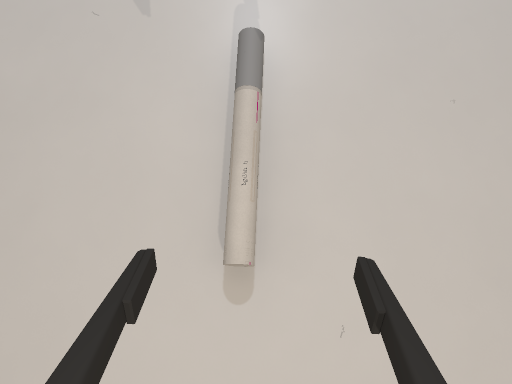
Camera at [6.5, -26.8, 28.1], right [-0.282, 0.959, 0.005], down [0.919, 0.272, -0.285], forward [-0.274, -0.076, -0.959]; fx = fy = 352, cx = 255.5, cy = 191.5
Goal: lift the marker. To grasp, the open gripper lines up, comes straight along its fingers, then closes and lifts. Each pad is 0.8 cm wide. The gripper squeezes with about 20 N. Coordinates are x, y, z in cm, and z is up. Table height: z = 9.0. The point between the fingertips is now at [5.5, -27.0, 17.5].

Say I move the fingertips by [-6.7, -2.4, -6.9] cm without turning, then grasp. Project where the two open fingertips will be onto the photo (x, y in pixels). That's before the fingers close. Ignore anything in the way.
[193, 140] and [301, 144]

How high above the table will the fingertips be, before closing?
1.5 cm

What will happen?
It slips out of the fingers as they lift.

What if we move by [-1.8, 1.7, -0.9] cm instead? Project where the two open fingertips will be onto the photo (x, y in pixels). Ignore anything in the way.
[232, 223] and [410, 230]

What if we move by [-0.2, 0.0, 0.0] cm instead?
[158, 252] and [356, 259]
